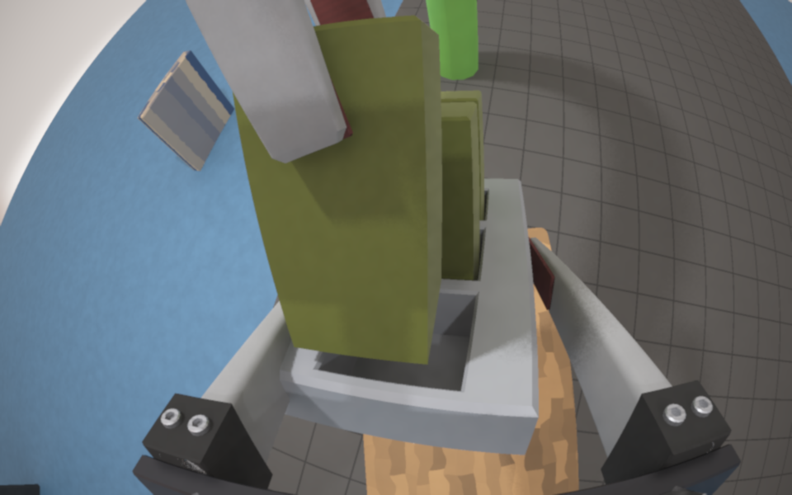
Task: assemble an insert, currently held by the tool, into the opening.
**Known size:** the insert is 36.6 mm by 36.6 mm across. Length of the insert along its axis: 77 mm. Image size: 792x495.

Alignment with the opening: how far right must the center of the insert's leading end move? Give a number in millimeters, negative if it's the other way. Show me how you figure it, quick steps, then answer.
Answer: Leading end at [374, 314], opening at [403, 328]
Gap along the axis ≈ 5.4 mm
Pushed straight in, it lands at [376, 327]
Its miss has a component of 26.4 px left
Scale that way ≈ 3.27 px/mm
Offset = 26.4 / 3.27 = 8.1 mm
Final answer: 8.1

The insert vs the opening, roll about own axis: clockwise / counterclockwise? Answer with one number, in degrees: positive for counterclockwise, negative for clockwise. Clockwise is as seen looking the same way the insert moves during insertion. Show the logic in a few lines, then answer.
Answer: Across its leading end, its midline runs from [321, 308] to [431, 319]
Matched to the opening, that would run from [322, 306] to [431, 322]
So it's rolled about 4° counterclockwise
Final answer: 4

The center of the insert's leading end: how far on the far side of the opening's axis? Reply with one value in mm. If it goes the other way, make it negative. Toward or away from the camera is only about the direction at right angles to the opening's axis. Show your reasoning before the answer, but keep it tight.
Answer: Leading end at [374, 314], opening at [403, 328]
Gap along the axis ≈ 5.4 mm
Pushed straight in, it lands at [376, 327]
Its miss has a component of 5.1 px farther from the camera
Scale that way ≈ 2.19 px/mm
Offset = 5.1 / 2.19 = 2.3 mm
Final answer: 2.3

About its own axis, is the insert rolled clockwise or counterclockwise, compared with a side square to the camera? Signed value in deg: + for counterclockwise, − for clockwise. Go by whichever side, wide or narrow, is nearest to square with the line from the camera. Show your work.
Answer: Across its leading end, its midline runs from [321, 308] to [431, 319]
Square to the camera, that would run from [317, 320] to [430, 307]
So it's rolled about 18° clockwise
Final answer: -18

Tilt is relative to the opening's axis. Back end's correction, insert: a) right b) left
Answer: b

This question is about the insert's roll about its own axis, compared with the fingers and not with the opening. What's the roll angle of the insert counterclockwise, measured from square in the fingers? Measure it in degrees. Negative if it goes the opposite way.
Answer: 4
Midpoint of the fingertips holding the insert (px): [357, 125]
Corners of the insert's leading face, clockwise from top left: [338, 277], [437, 284], [423, 363], [299, 347]
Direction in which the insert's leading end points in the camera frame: [0.05, 0.86, 0.50]
